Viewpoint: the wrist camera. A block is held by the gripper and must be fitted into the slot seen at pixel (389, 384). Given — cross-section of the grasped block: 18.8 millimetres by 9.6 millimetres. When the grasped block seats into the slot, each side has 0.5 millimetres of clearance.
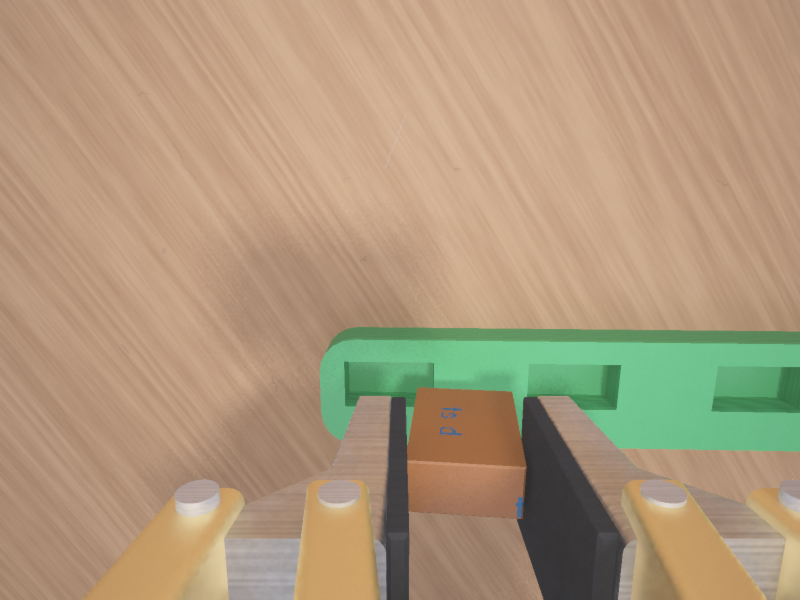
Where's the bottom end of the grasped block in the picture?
(463, 410)
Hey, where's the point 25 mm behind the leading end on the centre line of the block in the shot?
(464, 485)
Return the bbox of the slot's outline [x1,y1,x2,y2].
[344, 361, 434, 407]
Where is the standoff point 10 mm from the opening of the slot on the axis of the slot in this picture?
(386, 404)
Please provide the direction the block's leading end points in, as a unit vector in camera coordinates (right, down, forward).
[0.11, -0.30, 0.95]
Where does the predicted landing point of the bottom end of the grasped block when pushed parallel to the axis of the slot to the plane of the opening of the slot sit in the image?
(460, 388)
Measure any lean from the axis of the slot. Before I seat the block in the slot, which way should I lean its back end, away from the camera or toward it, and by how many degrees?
Toward the camera, by 3 degrees.
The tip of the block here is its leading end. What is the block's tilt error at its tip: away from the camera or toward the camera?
The tip is off by 3° toward the camera.
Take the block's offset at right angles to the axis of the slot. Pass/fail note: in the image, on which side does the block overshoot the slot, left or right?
Right
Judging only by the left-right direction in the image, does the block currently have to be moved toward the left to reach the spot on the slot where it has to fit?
Yes
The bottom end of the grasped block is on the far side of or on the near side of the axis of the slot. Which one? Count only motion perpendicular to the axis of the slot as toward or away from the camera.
far side
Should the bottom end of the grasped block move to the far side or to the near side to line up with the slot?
near side
